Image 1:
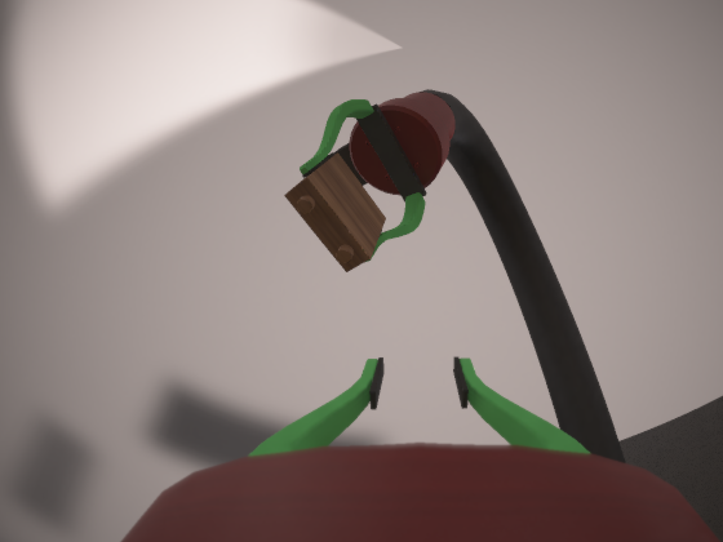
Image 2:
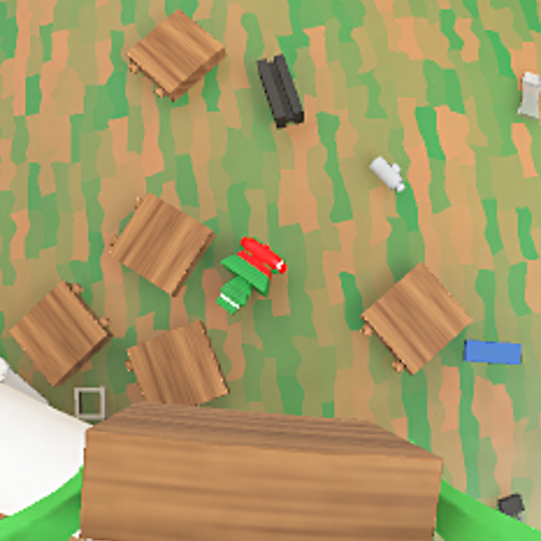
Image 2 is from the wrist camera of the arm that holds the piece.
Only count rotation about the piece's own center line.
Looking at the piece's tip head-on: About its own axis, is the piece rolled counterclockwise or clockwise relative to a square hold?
counterclockwise
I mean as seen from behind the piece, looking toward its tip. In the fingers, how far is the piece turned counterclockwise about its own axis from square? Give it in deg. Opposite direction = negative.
-5.6
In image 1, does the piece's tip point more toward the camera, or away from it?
toward
